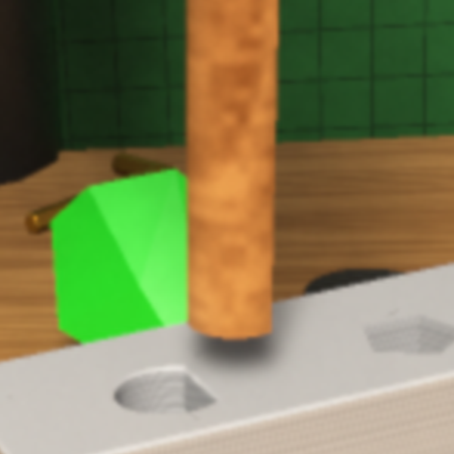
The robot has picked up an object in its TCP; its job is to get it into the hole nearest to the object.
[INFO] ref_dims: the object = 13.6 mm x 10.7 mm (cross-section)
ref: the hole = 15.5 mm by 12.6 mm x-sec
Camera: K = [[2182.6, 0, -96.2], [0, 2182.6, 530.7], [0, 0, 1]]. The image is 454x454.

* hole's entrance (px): (168, 389)
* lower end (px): (234, 320)
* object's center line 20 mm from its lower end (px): (236, 183)
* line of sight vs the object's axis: 69 degrees
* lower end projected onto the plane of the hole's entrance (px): (236, 372)
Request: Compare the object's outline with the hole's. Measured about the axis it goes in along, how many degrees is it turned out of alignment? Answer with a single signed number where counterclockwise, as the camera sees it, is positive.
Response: -12 degrees
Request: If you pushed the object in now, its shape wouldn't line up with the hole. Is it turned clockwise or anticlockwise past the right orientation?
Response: It's turned clockwise past it.
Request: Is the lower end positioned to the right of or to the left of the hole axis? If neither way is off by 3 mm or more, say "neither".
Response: right
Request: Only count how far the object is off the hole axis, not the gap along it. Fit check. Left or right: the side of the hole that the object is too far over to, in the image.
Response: Right
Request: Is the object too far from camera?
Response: Yes
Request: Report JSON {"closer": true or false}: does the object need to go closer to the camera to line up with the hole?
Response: {"closer": true}
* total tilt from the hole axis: 3 degrees
